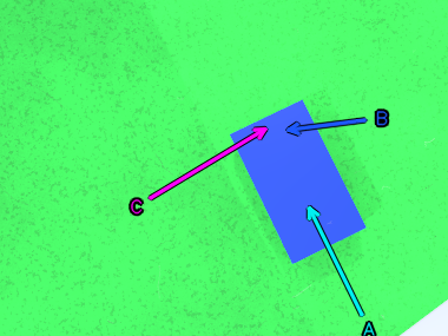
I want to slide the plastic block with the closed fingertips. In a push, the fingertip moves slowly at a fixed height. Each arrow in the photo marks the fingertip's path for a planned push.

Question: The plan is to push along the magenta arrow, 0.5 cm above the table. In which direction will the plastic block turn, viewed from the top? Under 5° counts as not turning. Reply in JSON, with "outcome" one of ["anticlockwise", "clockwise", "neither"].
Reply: {"outcome": "clockwise"}
